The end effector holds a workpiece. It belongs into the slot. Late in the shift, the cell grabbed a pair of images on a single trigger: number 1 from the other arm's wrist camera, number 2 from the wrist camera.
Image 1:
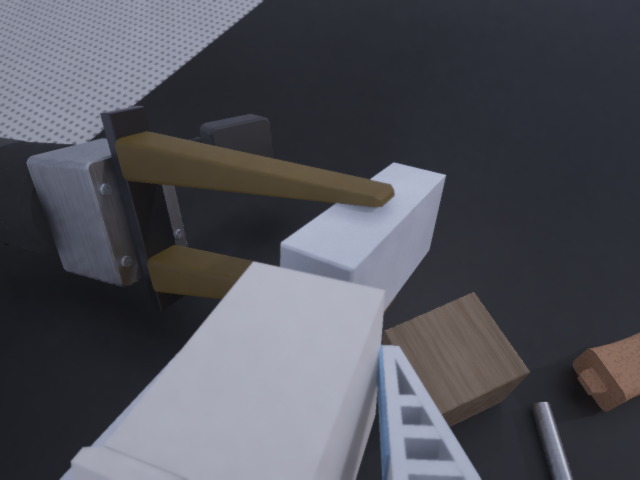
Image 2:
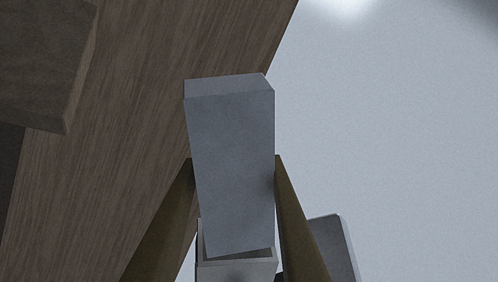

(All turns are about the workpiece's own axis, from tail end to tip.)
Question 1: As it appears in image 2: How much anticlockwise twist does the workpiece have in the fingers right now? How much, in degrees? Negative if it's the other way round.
10

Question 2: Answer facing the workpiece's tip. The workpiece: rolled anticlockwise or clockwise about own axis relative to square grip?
Clockwise
